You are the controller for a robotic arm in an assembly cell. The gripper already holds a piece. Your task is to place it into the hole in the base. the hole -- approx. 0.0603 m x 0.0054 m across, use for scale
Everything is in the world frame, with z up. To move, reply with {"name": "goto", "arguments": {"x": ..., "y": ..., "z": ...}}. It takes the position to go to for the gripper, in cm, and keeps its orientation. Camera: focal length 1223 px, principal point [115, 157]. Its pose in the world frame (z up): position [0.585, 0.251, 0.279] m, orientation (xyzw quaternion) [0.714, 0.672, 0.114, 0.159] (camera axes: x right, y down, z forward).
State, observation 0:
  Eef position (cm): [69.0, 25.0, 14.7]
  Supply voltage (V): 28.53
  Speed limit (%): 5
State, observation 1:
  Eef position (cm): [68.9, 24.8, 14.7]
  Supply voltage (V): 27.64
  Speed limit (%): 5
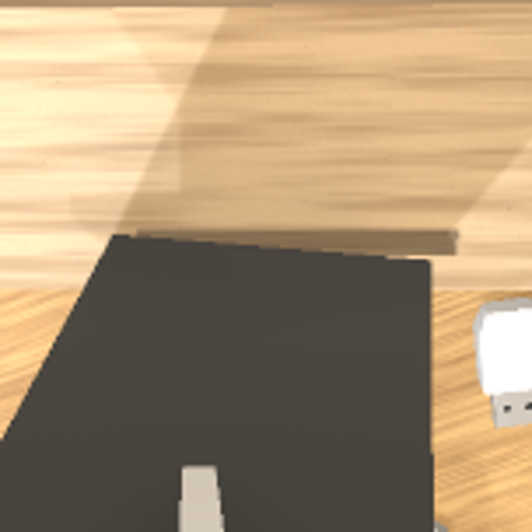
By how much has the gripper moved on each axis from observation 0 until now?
[-0.1, -0.2, 0.0]
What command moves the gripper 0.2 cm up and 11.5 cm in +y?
{"name": "goto", "arguments": {"x": 68.9, "y": 36.3, "z": 14.9}}
